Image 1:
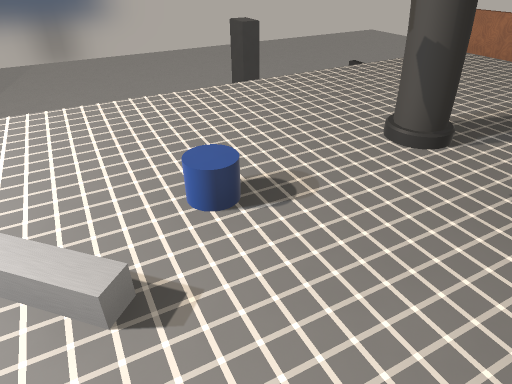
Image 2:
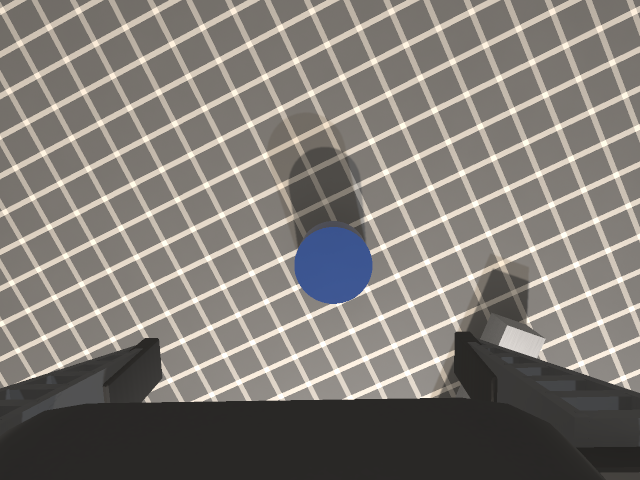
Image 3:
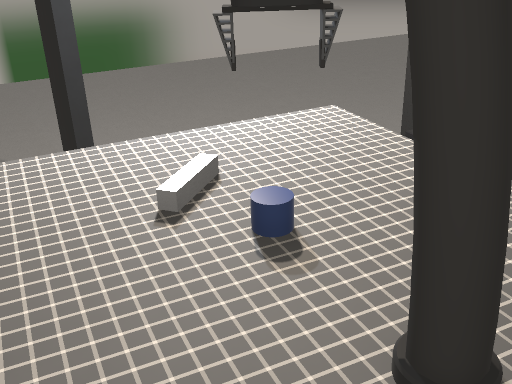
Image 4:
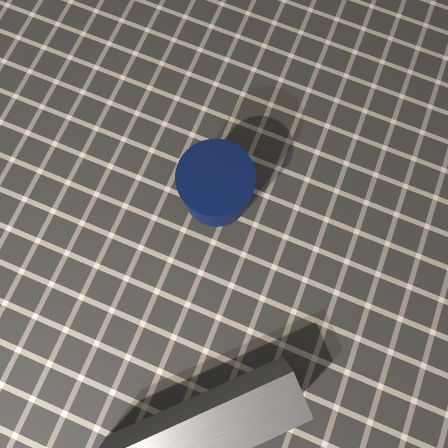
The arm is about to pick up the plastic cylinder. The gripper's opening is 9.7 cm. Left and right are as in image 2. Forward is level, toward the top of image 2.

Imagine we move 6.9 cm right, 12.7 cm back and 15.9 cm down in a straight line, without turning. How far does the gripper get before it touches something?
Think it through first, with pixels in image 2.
Path of the gripper's tip: (306, 355) to (412, 431)
Height above the table: 21.2 cm to 5.3 cm
Nothing is in the way.
Answer: All the way
